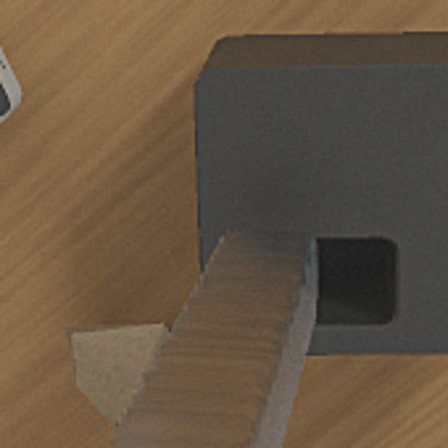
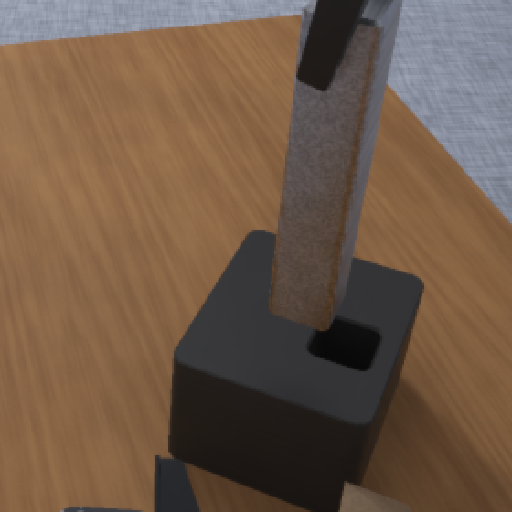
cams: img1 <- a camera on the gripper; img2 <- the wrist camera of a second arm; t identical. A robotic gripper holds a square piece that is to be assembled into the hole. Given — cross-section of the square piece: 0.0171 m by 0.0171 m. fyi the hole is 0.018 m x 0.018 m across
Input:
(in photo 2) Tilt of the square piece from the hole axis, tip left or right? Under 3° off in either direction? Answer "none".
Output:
none

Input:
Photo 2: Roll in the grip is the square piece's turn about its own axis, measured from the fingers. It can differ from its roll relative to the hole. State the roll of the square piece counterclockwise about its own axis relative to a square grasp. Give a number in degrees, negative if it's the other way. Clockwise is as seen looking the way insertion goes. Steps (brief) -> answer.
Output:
Across its tip, its midline runs from [280, 293] to [333, 312]
Square in the fingers, that would run from [280, 293] to [333, 312]
So it's rolled about 0°
Answer: 0

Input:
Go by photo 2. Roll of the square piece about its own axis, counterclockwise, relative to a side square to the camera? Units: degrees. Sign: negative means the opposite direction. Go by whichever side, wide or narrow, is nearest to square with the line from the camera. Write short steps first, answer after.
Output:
Across its tip, its midline runs from [280, 293] to [333, 312]
Square to the camera, that would run from [278, 298] to [335, 307]
So it's rolled about 13° clockwise
Answer: -13

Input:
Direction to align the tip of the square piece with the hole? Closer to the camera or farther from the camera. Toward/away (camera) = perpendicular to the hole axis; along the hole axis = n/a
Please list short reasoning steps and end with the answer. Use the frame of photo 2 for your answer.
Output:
Photo 2: tip at [306, 302], hole at [345, 341]
Photo 1: tip at [269, 275], hole at [349, 284]
Let g be the gap along the axis, d the offset away from photo 2's camera, and s the offset to the right in photo 2
s ≈ -12.5 mm
In photo 2 it looks 7.8 mm out along the axis: 0.73 g + 0.69 d + 0.02 s = 7.8
In photo 1 it looks -13.9 mm across the axis (right is positive): 1.0 d + 0.09 s = -13.9
Solving: g = 23.1 mm, d = -12.8 mm
Answer: farther

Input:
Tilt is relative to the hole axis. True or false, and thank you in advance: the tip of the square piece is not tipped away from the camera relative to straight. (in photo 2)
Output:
False
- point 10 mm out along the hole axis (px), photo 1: [350, 302]
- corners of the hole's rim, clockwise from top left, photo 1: [303, 241], [395, 240], [394, 326], [304, 327]
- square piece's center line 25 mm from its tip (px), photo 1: [248, 330]
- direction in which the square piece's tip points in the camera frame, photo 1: [0.14, -0.27, 0.95]
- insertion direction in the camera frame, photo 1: [0.04, -0.26, 0.96]
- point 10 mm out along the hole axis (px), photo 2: [350, 316]
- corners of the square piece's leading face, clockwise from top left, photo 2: [289, 275], [342, 293], [324, 331], [269, 312]
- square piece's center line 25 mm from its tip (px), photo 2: [317, 236]
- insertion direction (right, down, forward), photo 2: [-0.01, 0.78, 0.63]
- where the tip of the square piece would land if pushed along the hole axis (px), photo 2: [296, 362]
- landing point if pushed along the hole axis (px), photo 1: [273, 235]

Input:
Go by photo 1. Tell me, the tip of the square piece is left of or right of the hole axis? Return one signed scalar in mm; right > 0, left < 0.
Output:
-14.9

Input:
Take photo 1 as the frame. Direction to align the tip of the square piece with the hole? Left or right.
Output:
right
